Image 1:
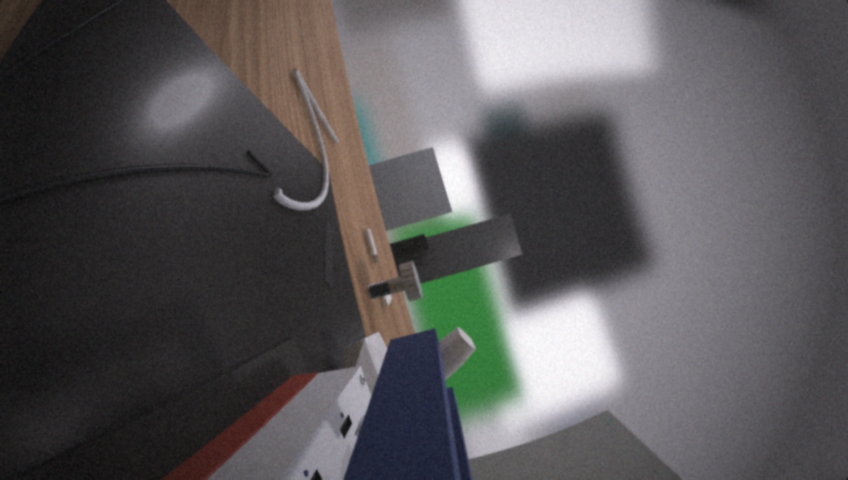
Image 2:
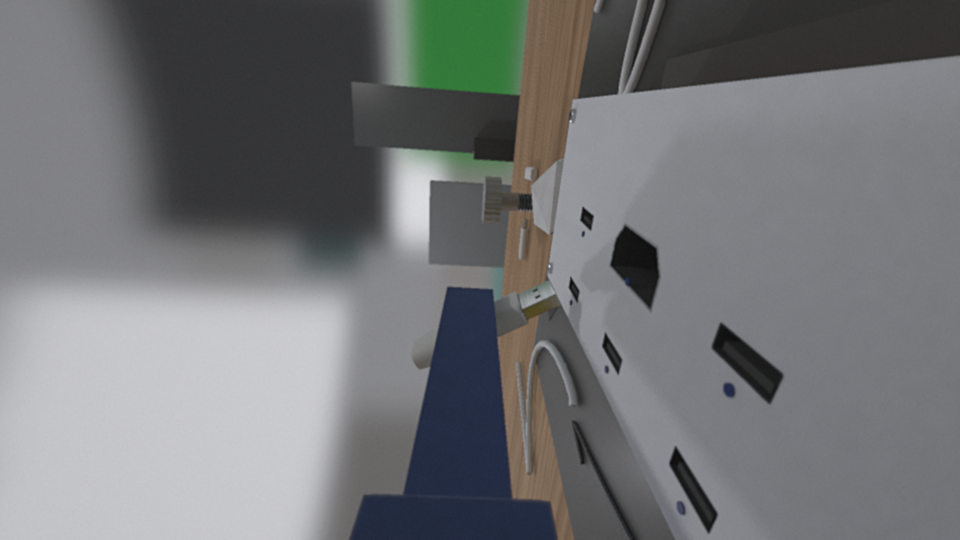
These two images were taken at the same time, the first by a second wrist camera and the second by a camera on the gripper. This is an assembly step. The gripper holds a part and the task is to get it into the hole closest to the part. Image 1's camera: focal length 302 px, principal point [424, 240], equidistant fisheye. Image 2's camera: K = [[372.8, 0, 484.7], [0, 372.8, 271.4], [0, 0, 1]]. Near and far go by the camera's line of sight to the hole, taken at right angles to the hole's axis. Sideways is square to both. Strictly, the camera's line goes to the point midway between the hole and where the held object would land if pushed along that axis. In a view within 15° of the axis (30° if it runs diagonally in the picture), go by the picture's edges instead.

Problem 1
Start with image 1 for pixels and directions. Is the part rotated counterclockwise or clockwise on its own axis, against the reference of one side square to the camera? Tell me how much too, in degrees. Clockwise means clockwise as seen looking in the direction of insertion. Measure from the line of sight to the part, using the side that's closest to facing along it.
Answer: Counterclockwise, 18°
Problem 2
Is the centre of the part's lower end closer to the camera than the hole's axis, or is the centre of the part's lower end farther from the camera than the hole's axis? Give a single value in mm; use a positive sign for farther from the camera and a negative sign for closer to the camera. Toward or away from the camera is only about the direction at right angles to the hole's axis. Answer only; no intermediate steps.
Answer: -3
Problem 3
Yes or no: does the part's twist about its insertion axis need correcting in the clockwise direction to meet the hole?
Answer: Yes
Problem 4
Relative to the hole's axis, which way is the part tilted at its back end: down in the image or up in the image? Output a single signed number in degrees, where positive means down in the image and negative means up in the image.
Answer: -26
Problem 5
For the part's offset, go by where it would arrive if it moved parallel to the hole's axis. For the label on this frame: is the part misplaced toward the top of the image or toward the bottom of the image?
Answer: Bottom
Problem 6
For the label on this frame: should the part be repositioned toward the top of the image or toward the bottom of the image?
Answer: Top
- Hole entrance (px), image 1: [346, 426]
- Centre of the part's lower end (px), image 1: [362, 429]
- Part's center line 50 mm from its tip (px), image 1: [462, 341]
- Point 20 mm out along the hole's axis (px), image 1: [396, 419]
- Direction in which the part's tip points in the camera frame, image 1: [-0.69, 0.72, 0.01]
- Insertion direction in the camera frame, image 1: [-0.96, 0.27, 0.03]
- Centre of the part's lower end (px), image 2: [555, 291]
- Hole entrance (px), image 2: [573, 289]
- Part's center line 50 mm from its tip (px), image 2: [422, 352]
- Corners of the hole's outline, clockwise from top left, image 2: [570, 275], [579, 291], [577, 303], [568, 287]
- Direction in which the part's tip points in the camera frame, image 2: [0.89, -0.43, -0.13]
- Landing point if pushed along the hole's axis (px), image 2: [576, 292]
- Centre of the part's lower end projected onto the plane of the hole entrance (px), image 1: [344, 431]
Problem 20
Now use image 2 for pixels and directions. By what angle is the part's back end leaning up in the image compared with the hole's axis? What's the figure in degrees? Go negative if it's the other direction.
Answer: -27
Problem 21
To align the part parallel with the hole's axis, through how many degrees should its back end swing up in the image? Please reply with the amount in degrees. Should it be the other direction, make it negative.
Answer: 27
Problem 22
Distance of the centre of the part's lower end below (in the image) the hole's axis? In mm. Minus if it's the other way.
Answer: 1
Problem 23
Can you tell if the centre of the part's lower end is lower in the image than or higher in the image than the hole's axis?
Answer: Lower
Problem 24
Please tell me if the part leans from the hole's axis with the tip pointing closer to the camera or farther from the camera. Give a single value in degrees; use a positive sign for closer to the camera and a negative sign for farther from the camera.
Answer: 14
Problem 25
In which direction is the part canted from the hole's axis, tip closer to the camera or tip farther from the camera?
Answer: Closer
